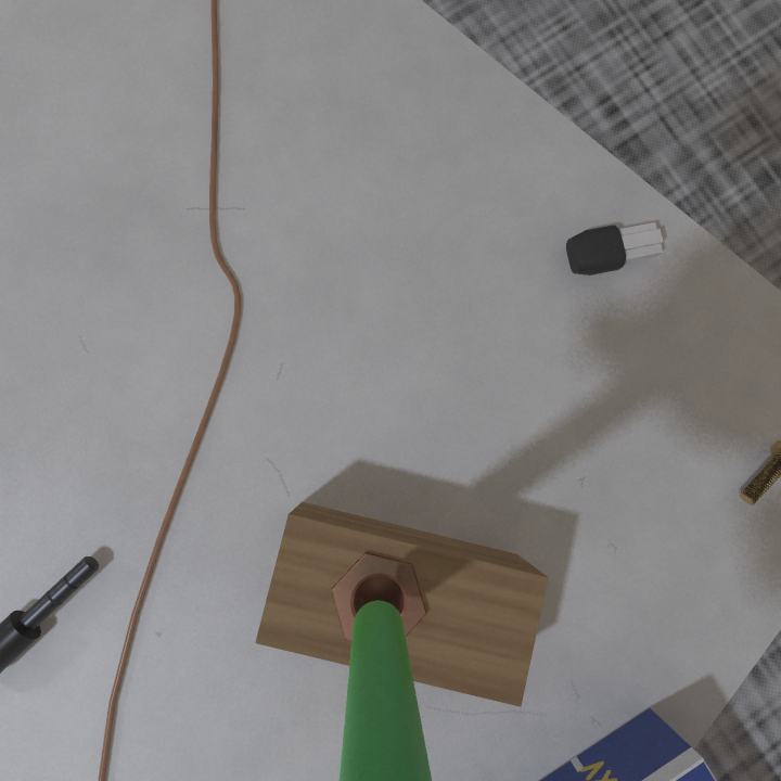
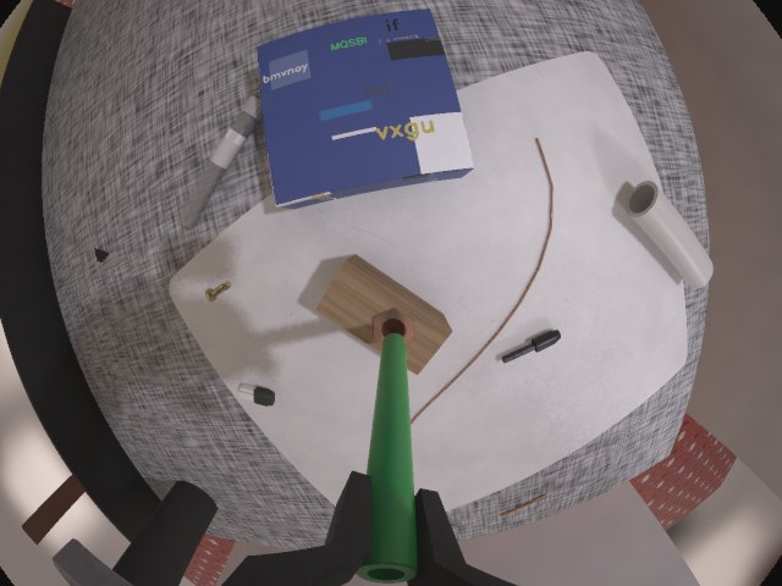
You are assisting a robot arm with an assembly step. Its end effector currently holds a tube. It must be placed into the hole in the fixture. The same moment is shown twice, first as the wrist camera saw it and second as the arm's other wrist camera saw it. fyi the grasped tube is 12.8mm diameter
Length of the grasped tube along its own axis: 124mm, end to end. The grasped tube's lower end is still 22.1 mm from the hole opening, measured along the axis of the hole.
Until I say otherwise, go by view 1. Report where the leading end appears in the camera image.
[378, 626]
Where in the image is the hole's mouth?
[379, 602]
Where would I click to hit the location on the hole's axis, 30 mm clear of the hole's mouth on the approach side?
[381, 633]
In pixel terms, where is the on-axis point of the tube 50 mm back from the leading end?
[381, 705]
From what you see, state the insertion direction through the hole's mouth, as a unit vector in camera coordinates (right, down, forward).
[-0.04, 0.09, 0.99]
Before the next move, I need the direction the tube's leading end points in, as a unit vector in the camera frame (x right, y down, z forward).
[-0.04, 0.10, 0.99]
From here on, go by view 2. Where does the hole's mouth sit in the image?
[393, 330]
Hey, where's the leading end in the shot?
[393, 343]
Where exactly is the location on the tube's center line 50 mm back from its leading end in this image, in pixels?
[392, 392]
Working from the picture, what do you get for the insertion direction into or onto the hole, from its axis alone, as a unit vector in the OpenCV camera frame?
[0.03, -0.24, 0.97]
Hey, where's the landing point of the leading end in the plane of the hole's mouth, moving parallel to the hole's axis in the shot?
[394, 330]
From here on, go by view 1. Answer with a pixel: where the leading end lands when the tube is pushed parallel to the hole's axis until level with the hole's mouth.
[376, 604]
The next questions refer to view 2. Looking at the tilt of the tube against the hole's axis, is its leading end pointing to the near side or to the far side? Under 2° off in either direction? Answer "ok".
ok
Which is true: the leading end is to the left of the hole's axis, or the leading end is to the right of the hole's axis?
right
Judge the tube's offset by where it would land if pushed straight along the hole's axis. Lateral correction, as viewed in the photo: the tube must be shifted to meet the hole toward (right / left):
Left
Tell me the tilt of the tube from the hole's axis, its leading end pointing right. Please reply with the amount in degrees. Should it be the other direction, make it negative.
-0.1
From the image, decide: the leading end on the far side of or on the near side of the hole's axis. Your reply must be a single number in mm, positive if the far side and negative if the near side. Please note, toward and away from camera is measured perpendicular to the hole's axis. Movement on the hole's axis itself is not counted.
-0.3
